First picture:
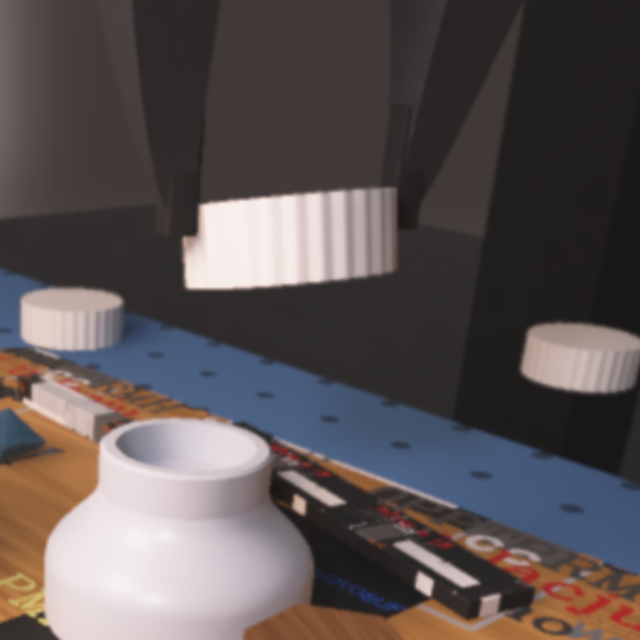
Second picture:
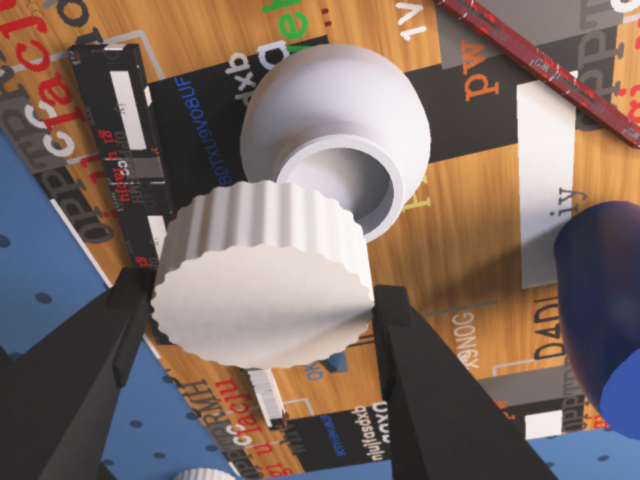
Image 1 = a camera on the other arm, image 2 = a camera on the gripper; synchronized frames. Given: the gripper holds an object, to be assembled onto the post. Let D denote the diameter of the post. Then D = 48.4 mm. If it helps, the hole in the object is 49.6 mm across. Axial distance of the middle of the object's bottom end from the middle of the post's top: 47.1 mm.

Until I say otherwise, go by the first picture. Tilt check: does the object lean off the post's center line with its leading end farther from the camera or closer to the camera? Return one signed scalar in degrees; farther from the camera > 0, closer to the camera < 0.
-9
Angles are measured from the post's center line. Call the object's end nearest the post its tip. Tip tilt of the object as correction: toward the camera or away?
As correction, the tip should be tilted 9° away from the camera.
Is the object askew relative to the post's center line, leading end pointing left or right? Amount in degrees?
Right, 8°
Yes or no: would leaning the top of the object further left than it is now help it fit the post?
no
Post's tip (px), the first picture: x=186, y=445
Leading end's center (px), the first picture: x=290, y=277
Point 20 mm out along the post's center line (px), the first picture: x=190, y=375
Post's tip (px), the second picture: x=338, y=197
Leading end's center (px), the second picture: x=266, y=255
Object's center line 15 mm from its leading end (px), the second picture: x=265, y=300
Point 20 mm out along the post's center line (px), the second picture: x=341, y=229
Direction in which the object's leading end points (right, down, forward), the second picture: [-0.05, -0.74, 0.67]
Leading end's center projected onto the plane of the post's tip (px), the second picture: x=276, y=171
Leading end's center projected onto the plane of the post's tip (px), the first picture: x=273, y=448
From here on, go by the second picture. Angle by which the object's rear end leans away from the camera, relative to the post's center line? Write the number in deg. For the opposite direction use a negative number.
12
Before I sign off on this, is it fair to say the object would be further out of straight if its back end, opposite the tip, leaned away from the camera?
Yes
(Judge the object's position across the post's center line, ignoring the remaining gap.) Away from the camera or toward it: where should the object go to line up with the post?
Away from it
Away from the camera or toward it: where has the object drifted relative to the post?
Toward it
